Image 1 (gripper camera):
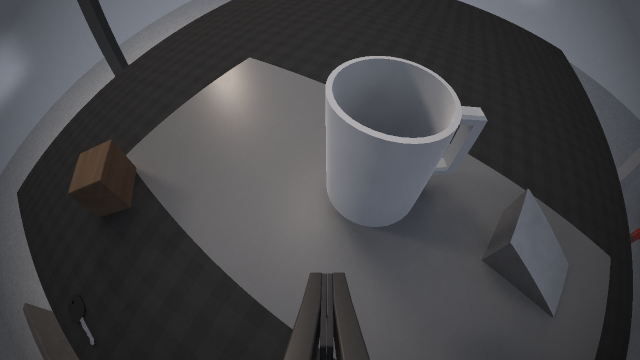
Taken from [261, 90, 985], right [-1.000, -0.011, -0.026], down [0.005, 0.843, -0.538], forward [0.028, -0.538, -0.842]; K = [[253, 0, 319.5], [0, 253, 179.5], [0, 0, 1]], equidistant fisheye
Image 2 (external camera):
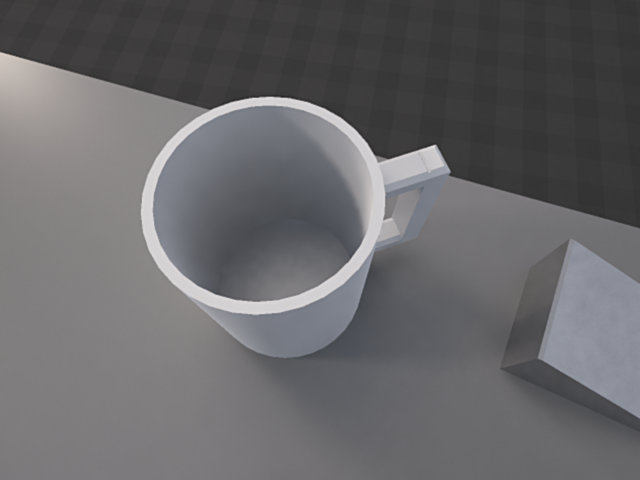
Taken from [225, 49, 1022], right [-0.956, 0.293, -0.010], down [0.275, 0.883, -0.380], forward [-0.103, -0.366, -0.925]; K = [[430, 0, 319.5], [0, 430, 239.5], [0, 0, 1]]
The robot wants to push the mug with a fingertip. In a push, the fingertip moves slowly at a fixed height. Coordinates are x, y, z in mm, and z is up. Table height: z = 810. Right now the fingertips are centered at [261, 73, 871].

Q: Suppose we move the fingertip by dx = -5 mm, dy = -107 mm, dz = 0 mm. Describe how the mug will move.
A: It slides, and turns clockwise by about 40° (seen from above).
